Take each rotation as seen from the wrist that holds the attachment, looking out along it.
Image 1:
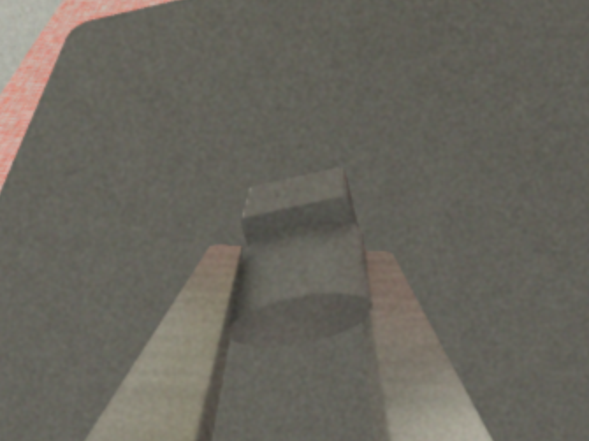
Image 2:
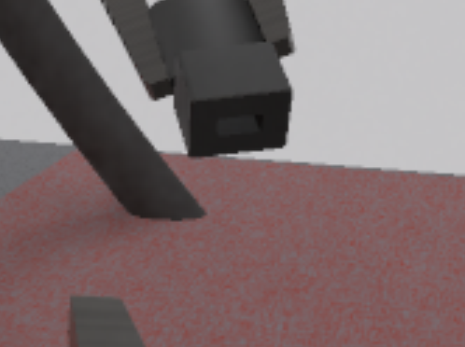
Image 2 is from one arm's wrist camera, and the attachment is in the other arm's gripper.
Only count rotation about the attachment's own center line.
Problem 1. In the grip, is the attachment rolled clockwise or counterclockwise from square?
Counterclockwise
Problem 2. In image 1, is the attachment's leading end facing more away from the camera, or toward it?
Away
